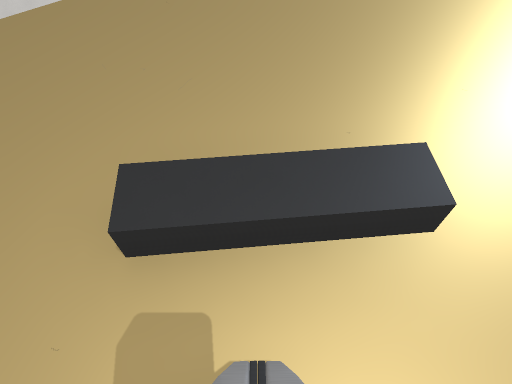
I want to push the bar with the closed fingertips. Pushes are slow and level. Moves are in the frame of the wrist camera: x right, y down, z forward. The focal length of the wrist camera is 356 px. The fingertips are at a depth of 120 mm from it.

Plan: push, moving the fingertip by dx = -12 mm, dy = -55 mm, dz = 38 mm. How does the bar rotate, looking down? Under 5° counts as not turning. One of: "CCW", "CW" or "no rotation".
CW
